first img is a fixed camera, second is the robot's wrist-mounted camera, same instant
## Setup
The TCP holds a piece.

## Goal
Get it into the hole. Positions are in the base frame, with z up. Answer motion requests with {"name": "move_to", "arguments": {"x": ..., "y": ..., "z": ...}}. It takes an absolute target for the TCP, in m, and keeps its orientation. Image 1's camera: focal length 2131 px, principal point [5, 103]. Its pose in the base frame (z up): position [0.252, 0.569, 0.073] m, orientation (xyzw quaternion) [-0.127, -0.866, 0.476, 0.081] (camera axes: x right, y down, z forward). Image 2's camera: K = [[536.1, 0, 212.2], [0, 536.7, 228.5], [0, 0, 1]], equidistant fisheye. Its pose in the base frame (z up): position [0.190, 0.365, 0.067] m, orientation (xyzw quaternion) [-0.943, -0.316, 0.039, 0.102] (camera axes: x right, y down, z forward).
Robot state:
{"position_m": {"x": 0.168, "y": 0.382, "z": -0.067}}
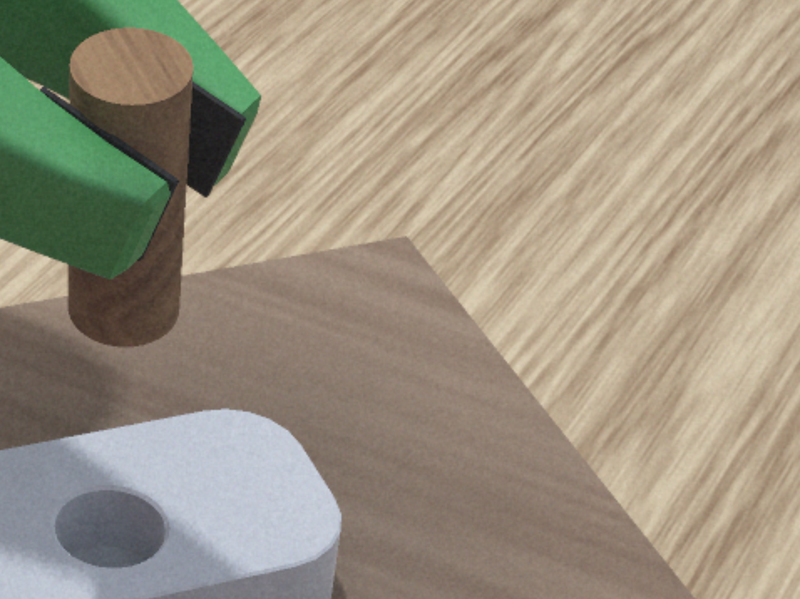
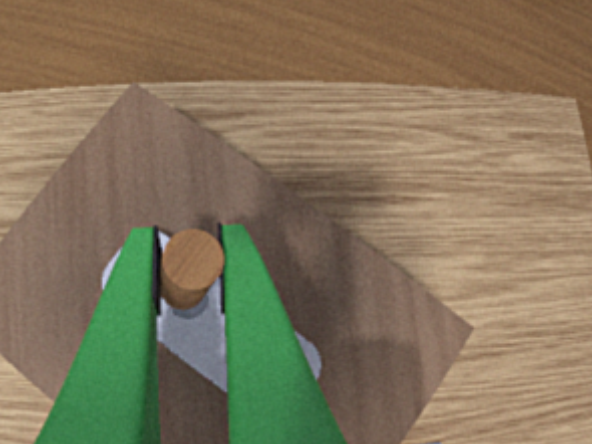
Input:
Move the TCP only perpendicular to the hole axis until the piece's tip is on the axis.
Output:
{"name": "move_to", "arguments": {"x": 0.168, "y": 0.382, "z": -0.067}}
